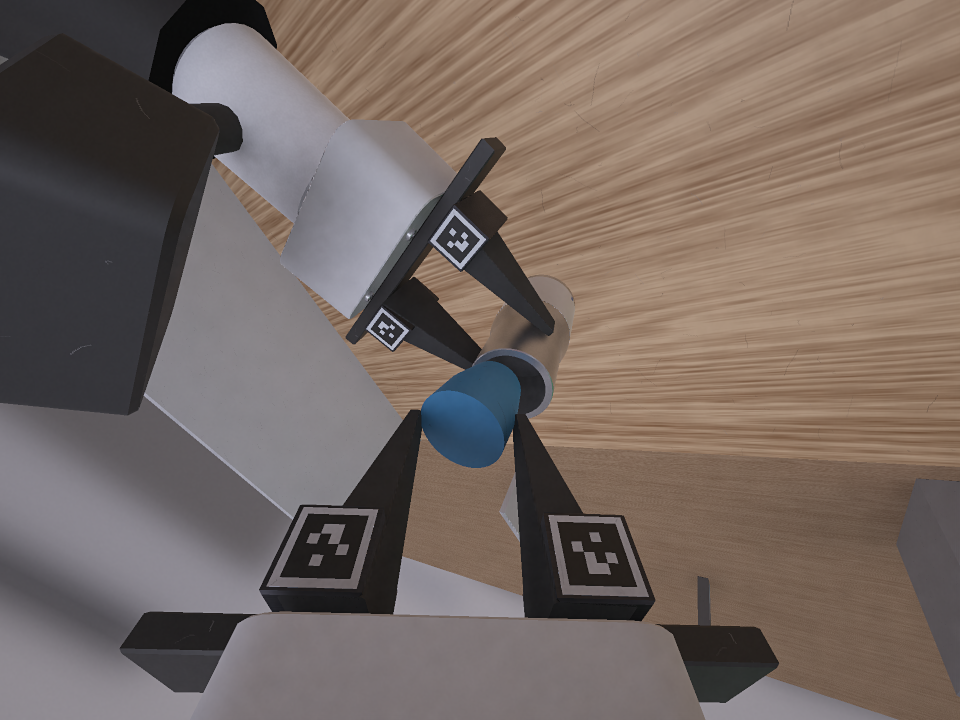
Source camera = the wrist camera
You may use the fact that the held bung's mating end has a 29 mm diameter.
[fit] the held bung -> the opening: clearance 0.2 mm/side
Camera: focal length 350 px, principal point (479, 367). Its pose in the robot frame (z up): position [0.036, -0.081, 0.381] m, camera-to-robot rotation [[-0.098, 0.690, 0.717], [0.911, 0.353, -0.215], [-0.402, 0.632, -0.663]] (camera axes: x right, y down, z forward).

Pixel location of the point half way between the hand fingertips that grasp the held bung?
(467, 421)
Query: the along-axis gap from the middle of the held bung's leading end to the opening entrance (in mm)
5
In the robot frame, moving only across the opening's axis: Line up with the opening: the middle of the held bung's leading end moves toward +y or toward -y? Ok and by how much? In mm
6 mm +y
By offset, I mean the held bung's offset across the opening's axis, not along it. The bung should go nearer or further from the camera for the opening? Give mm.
Further, 1 mm.
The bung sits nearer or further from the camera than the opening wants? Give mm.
Nearer, 1 mm.
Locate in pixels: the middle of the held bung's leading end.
(494, 385)
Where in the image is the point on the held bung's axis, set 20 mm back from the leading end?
(473, 413)
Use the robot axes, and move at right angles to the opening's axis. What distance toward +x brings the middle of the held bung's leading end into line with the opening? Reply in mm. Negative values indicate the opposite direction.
2
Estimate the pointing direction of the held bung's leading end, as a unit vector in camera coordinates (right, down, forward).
[0.40, -0.45, 0.80]
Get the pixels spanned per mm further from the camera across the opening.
1.9
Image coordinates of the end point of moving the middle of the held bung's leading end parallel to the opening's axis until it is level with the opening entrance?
(497, 378)
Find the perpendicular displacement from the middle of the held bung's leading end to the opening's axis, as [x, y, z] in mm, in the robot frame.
[2.2, 5.6, -0.1]
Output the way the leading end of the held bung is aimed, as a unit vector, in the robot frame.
[0.23, 0.04, -0.97]
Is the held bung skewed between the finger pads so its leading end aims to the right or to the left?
right
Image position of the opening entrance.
(509, 386)
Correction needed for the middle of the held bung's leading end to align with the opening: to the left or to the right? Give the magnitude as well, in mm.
6 mm right
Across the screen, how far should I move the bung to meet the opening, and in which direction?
6 mm to the right
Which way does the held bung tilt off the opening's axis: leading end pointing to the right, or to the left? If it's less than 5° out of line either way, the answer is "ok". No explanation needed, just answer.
right
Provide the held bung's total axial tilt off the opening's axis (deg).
8
